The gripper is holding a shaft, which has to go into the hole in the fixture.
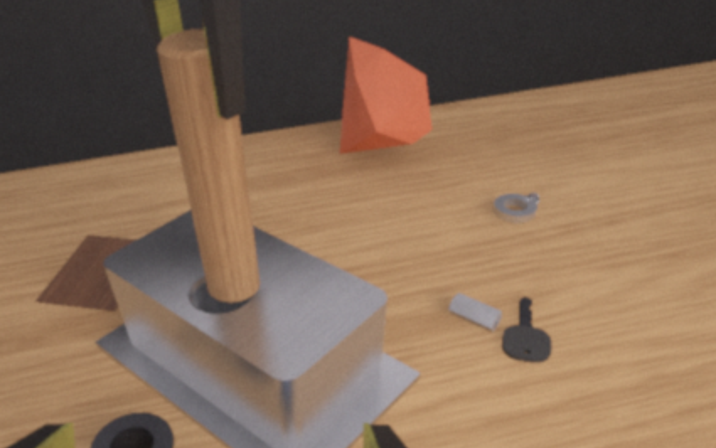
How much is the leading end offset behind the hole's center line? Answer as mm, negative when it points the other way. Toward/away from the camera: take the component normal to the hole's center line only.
2
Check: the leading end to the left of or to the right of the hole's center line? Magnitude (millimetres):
7 mm right
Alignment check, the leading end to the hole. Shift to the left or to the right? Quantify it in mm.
7 mm left
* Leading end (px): (234, 287)
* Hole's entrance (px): (221, 291)
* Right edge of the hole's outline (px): (250, 287)
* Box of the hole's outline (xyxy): [192, 273, 250, 311]
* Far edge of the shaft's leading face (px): (231, 274)
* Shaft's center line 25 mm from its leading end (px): (227, 246)
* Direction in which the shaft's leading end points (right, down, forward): [0.04, 0.68, 0.73]
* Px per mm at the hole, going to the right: 2.0
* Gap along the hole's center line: 0 mm
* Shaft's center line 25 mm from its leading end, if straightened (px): (227, 245)
